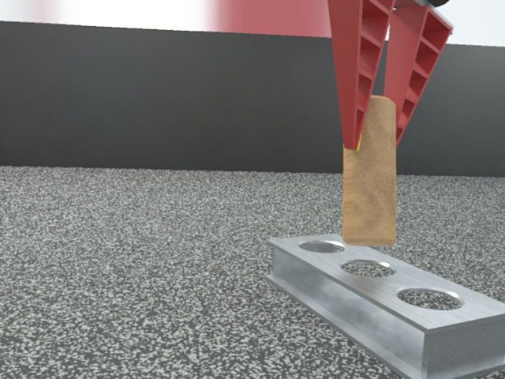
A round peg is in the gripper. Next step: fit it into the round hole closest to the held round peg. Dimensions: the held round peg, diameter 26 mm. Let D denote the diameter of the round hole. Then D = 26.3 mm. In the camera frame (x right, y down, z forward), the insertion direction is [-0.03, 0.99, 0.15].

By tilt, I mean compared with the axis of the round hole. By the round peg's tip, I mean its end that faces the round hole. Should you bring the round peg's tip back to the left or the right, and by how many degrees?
The left, 4°

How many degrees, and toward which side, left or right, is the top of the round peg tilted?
4 degrees, left

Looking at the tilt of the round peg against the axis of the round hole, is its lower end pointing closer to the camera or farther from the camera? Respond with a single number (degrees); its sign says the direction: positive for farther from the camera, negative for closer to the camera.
-19

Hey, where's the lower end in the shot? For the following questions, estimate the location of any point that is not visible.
x=369, y=244

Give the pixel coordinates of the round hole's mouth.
x=367, y=267

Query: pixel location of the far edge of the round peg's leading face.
x=369, y=246

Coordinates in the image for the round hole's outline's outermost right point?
x=394, y=270

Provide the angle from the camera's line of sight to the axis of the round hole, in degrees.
73°

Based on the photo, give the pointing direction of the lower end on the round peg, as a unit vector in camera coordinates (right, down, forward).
[-0.04, 0.98, -0.18]

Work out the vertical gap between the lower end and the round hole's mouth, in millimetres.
11.8 mm

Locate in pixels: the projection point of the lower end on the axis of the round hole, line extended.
x=369, y=244

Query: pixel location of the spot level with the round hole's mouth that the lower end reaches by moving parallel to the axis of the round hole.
x=367, y=267
